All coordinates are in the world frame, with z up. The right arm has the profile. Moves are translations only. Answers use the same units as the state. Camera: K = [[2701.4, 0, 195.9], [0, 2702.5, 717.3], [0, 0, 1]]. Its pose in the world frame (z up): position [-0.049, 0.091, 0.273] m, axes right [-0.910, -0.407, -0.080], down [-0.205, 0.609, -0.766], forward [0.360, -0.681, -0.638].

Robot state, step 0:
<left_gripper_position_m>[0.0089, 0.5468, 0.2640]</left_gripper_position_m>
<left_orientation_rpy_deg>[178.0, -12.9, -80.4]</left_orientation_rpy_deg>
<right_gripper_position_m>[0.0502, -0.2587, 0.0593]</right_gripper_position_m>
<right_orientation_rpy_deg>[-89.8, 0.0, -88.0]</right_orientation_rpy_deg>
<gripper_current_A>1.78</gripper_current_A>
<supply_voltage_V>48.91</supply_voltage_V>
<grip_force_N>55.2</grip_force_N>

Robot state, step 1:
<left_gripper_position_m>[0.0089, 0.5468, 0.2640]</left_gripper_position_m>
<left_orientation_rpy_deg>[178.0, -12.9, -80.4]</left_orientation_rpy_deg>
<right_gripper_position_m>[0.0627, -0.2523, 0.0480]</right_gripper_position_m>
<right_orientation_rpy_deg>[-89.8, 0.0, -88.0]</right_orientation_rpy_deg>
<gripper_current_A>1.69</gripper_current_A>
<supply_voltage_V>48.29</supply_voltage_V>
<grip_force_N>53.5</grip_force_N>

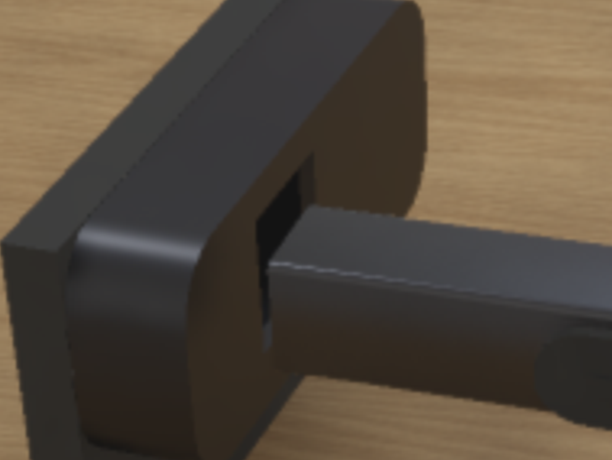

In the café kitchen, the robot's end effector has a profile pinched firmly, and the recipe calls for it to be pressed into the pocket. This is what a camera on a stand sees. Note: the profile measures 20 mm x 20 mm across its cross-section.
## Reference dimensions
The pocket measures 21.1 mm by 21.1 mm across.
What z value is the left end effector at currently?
0.2640
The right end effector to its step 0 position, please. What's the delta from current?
[-0.0125, -0.0064, 0.0113]
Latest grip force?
53.5 N
